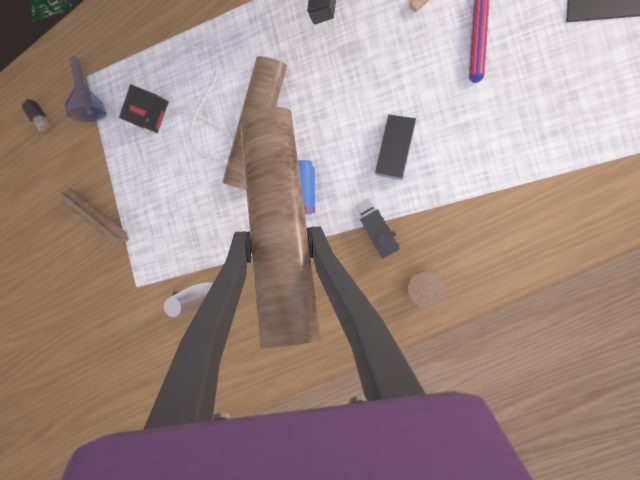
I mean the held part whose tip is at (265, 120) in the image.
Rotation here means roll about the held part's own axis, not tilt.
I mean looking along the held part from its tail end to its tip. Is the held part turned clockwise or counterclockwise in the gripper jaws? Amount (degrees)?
Counterclockwise, 30°
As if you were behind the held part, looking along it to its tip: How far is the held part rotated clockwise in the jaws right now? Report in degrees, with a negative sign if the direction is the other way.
-30
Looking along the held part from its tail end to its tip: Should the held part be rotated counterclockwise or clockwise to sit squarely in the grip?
Clockwise
